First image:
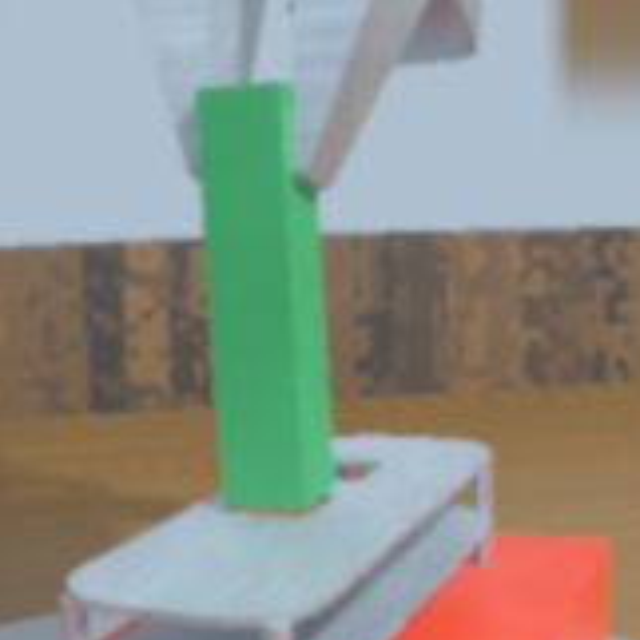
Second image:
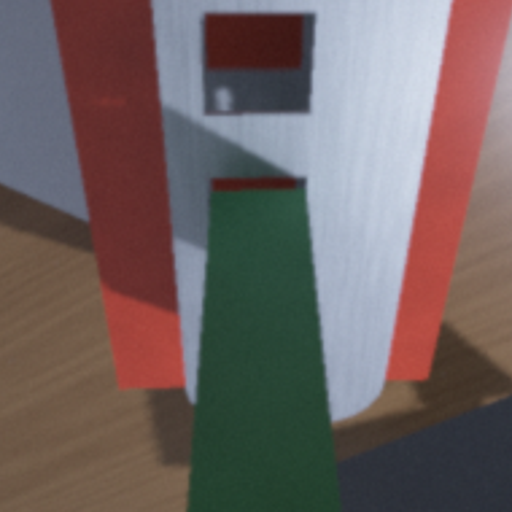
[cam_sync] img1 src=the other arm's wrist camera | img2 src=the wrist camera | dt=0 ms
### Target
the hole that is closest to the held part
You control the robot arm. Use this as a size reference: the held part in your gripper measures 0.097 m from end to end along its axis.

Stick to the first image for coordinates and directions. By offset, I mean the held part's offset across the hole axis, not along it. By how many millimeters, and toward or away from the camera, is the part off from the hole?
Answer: 1.2 mm toward the camera.
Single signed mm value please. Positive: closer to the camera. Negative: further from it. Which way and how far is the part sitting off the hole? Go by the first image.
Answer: 1.2
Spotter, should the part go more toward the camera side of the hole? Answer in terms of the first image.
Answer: No
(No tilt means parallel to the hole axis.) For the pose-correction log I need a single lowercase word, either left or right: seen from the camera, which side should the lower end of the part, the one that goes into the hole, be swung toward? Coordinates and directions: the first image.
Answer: left
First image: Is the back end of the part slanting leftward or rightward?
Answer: It slants leftward.
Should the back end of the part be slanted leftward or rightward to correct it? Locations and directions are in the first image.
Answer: It should be slanted rightward.
